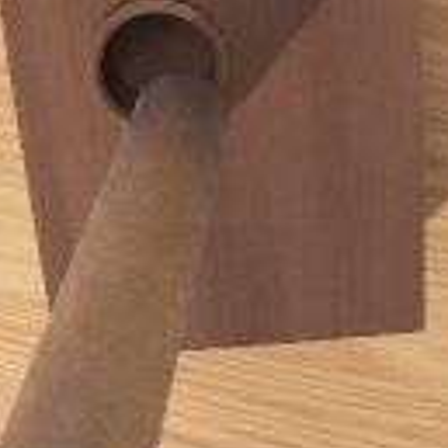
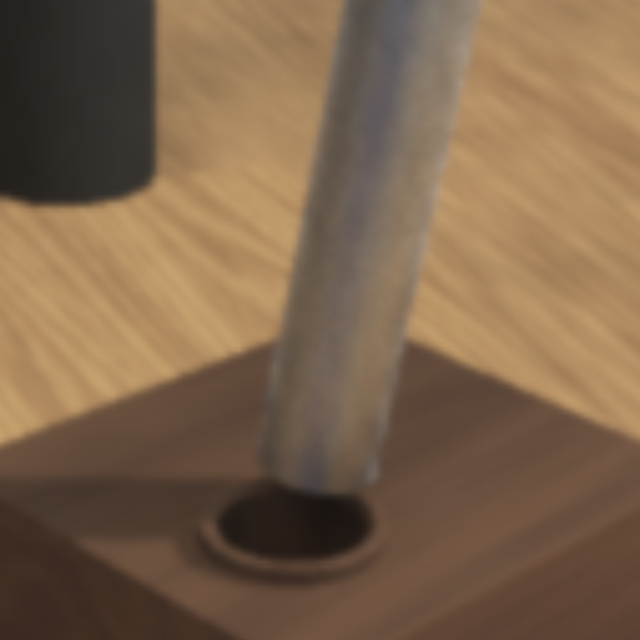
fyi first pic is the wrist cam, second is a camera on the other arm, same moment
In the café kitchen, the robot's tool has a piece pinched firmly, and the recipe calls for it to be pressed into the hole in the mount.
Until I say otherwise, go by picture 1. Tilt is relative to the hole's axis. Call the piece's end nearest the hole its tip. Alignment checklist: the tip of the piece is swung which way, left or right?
right

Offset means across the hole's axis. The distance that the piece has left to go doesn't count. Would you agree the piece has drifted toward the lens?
No

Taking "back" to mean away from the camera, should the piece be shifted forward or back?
forward

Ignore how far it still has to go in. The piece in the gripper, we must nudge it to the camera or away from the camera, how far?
To the camera, 7.5 mm.

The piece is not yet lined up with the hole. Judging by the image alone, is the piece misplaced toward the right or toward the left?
Toward the right

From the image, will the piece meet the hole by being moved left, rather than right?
Yes

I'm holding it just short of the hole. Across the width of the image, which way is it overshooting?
To the right.

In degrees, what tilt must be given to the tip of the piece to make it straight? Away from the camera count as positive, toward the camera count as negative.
+7.6°

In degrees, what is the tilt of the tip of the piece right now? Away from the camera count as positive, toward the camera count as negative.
-7.6°
